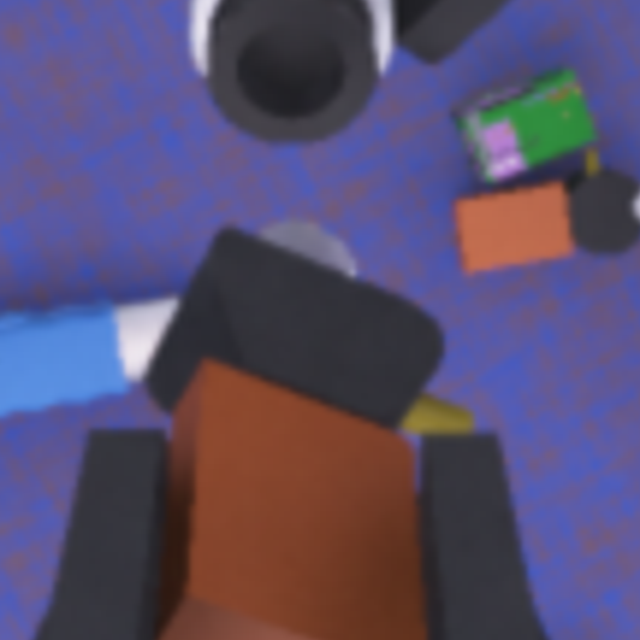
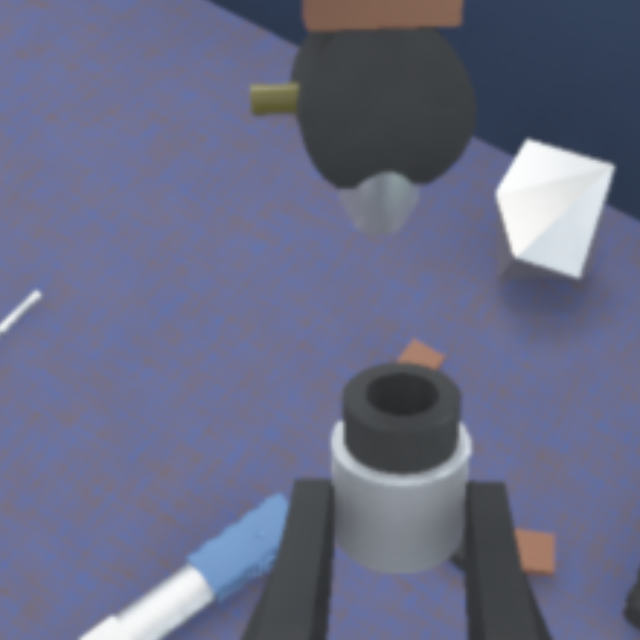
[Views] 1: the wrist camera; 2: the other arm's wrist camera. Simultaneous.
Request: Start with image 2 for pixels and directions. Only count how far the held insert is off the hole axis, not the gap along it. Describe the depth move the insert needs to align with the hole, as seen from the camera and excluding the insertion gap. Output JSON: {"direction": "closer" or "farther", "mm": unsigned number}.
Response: {"direction": "closer", "mm": 4}
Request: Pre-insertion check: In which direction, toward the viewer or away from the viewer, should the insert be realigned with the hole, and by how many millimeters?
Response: Toward the viewer, 4 mm
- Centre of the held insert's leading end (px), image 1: [294, 250]
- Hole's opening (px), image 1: [291, 71]
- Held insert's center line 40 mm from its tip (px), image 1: [291, 576]
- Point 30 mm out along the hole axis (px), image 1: [288, 246]
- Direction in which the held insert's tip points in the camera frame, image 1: [0.01, -0.53, 0.85]
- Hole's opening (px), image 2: [402, 393]
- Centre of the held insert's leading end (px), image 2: [378, 223]
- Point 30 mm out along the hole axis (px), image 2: [408, 179]
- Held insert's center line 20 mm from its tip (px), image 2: [380, 58]
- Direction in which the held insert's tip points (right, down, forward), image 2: [-0.01, 0.82, 0.57]
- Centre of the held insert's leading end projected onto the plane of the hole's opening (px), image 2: [376, 376]
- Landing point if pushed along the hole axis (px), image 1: [295, 120]
